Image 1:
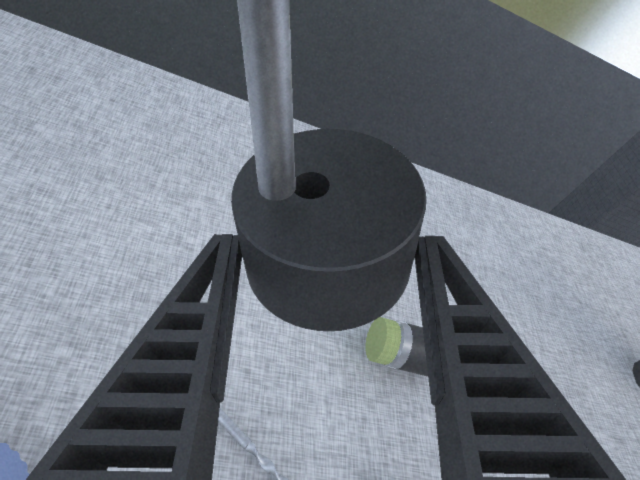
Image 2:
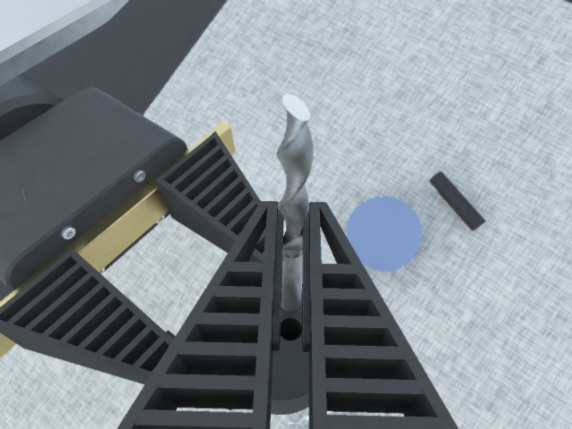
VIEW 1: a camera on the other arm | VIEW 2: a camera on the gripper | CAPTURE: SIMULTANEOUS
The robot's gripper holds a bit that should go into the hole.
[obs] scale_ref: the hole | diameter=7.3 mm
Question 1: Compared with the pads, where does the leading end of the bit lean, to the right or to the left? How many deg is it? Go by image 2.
0 degrees
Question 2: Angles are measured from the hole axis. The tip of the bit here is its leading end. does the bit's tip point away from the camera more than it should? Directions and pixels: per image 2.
yes
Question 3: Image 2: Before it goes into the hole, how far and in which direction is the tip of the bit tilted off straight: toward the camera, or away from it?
2° away from the camera
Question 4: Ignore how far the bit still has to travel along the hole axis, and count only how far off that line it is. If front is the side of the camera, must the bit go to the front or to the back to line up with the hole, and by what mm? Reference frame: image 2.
To the front, 7.6 mm.
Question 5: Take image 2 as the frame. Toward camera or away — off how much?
7.6 mm away from the camera.
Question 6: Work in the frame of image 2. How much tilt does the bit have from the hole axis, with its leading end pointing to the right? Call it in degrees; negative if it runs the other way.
0
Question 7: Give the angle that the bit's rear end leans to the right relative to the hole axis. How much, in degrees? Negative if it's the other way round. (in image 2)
0
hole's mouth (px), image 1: (310, 185)
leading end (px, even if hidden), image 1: (277, 190)
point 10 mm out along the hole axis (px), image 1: (309, 145)
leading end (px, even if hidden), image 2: (290, 301)
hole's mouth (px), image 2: (290, 329)
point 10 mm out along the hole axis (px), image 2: (290, 317)
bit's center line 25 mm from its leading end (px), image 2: (291, 266)
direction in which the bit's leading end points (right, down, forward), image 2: [0.00, 0.54, 0.84]
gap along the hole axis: 3.6 mm
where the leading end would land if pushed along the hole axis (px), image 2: (289, 306)
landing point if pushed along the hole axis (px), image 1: (278, 203)
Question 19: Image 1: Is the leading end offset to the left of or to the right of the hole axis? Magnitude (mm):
6.3 mm left
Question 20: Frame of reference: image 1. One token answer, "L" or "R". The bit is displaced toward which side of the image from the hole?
L
